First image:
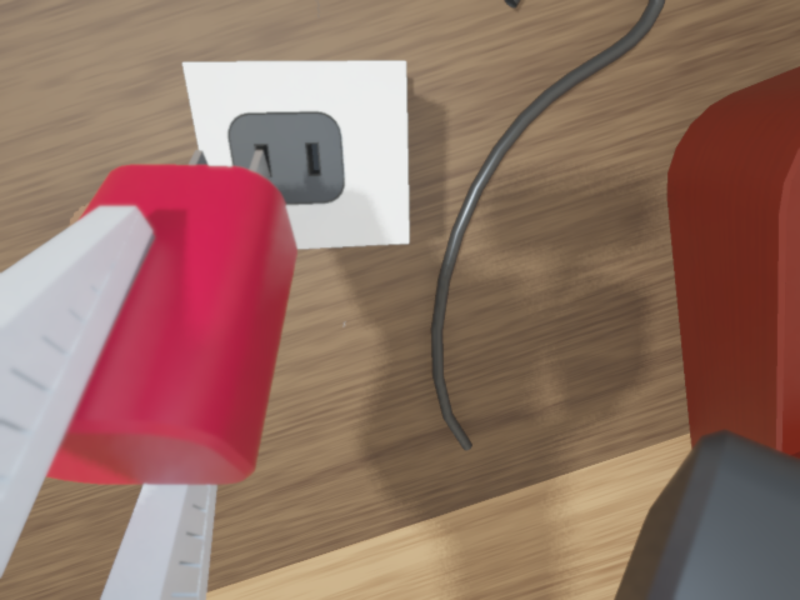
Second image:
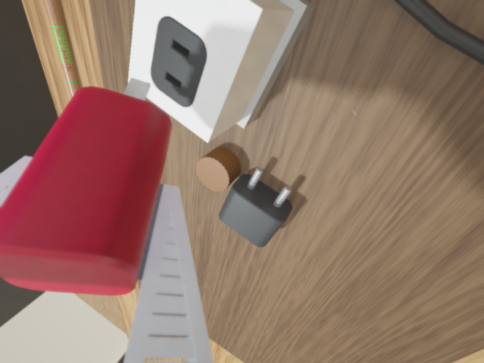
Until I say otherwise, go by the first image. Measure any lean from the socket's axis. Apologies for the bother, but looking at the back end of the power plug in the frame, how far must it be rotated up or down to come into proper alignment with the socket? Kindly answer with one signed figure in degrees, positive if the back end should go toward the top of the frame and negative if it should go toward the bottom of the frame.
+33°
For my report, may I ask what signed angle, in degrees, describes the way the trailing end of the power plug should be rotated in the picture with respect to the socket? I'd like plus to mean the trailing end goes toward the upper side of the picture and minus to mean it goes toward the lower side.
+33°
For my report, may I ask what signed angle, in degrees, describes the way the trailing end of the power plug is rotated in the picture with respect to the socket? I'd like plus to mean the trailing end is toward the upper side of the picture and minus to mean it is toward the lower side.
-33°
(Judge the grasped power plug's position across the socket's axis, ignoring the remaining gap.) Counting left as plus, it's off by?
9.6 mm
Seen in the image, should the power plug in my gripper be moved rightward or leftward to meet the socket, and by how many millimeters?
Rightward, 9.6 mm
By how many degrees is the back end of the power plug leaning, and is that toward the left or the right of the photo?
6°, toward the left.
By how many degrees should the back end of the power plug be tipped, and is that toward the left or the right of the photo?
6°, toward the right.
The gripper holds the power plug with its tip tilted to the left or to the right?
The tip is tilted to the right.
